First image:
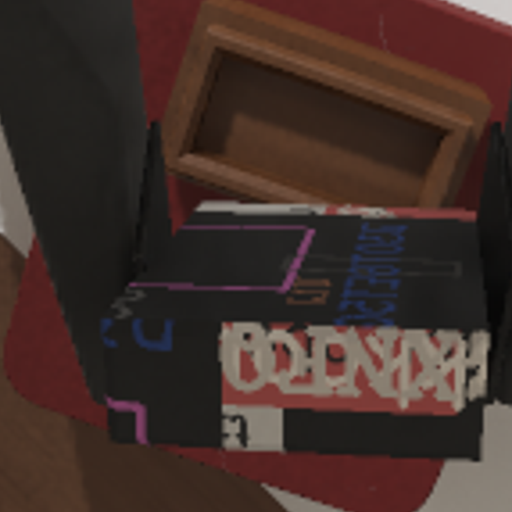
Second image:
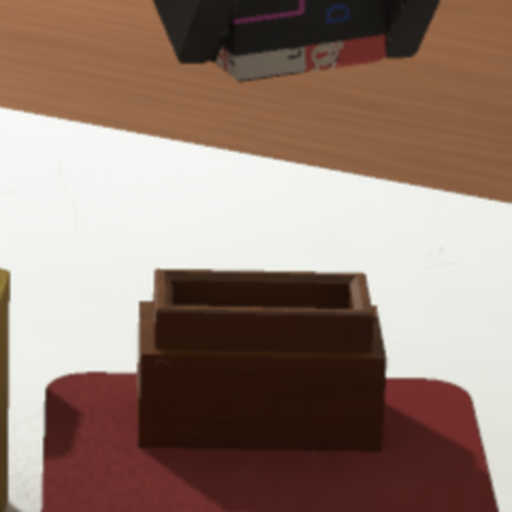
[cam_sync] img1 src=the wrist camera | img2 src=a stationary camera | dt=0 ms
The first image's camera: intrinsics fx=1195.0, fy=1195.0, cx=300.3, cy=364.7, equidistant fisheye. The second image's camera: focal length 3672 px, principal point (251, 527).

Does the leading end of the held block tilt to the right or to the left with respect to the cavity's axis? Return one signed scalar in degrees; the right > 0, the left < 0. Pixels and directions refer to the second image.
+4

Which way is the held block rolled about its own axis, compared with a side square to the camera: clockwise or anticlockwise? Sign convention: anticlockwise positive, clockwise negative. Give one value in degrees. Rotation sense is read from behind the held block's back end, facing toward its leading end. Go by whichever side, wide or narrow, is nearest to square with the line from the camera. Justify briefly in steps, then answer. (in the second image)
Across its leading end, its midline runs from (230, 75) to (369, 55)
Square to the camera, that would run from (225, 67) to (375, 63)
So it's rolled about 22° anticlockwise
Final answer: +22

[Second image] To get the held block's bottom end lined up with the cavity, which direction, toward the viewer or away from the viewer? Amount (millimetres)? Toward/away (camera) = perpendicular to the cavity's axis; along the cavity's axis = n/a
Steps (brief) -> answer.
Leading end at (300, 65), cavity at (262, 290)
Gap along the axis ≈ 33.7 mm
Pushed straight in, it lands at (290, 293)
Its miss has a component of 1.8 px toward the viewer
Scale that way ≈ 2.57 px/mm
Offset = 1.8 / 2.57 = 0.7 mm
Final answer: 0.7 mm away

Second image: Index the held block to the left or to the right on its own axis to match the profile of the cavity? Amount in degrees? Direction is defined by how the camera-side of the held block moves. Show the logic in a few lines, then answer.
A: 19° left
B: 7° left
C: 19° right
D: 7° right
Across its leading end, its midline runs from (230, 75) to (369, 55)
Matched to the cavity, that would run from (225, 68) to (375, 62)
So it's rolled about 19° to the right
Final answer: A
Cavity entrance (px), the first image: (315, 145)
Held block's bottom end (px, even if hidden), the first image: (337, 251)
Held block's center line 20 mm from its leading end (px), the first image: (312, 328)
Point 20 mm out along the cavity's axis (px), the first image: (305, 186)
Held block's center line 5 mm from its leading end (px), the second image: (299, 30)
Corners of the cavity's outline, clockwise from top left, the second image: (171, 273), (350, 277), (355, 306), (172, 303)
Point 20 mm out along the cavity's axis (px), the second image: (268, 156)
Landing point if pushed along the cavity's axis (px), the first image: (346, 165)
